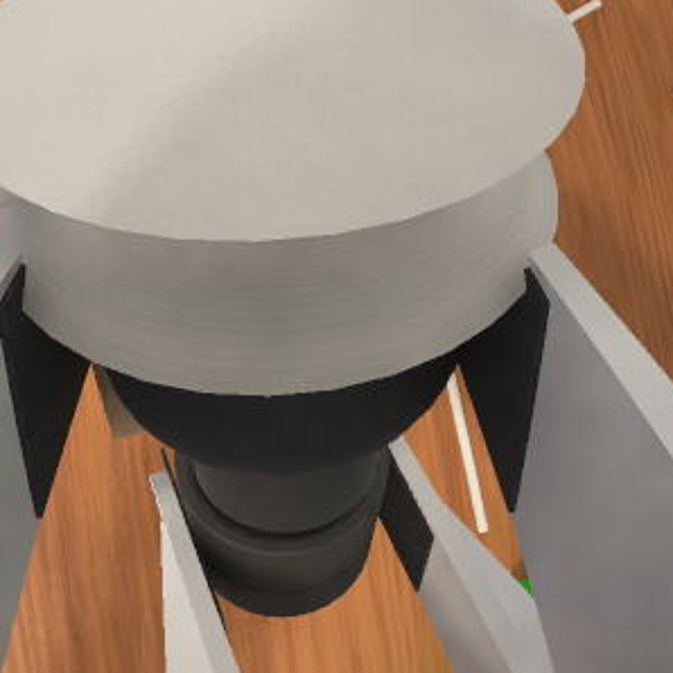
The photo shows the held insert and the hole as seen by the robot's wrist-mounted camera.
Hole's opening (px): (281, 453)
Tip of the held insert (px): (286, 456)
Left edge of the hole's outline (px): (192, 452)
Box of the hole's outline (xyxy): [192, 378, 371, 536]
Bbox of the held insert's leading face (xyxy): [199, 388, 374, 532]
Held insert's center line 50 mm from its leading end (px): (270, 172)
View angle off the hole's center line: 27°
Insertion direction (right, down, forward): [0.02, 0.63, 0.78]
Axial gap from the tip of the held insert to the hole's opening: 13.3 mm
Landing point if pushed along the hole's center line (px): (286, 494)
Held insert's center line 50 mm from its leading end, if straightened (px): (289, 219)
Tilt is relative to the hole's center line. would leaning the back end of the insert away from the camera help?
no
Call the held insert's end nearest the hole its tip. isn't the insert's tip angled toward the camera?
yes
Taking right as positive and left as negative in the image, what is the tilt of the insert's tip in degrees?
2°
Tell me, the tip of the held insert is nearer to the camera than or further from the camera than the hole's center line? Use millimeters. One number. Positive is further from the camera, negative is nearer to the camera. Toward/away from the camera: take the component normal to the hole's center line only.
-7.2
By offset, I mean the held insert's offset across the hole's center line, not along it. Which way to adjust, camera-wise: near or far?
Far.
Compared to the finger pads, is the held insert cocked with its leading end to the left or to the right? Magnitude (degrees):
Right, 2°
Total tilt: 8°
